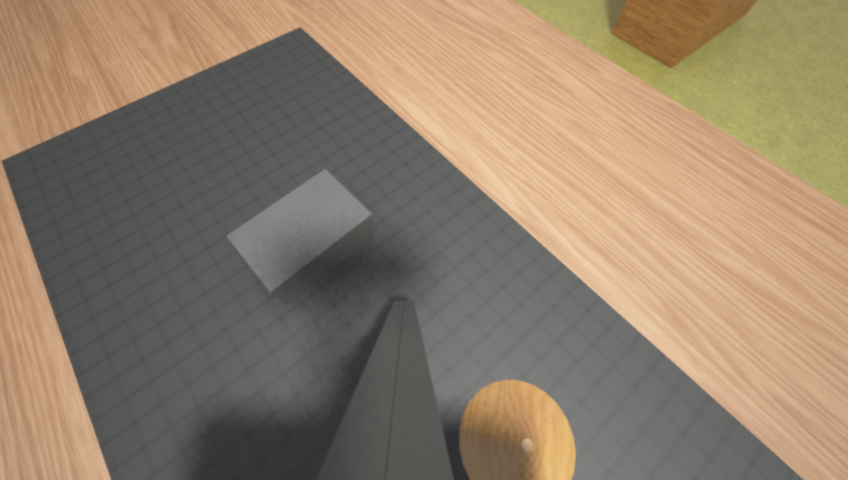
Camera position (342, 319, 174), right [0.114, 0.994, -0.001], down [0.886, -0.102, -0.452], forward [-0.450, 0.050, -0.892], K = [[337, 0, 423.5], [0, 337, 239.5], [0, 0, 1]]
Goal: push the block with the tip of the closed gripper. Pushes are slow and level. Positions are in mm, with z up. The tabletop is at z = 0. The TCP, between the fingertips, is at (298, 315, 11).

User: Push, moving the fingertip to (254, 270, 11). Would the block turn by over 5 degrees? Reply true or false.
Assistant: false
